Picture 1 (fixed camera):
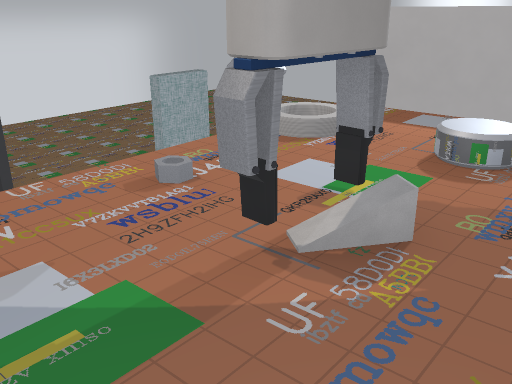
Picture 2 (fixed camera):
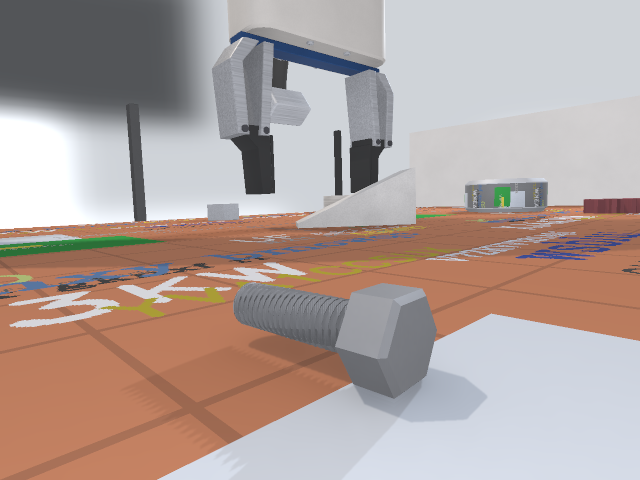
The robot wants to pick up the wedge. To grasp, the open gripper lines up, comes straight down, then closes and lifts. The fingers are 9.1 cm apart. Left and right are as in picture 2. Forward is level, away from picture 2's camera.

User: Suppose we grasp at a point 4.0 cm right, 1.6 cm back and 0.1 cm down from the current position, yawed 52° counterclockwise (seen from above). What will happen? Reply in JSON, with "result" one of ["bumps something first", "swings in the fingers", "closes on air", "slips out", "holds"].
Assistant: {"result": "holds"}
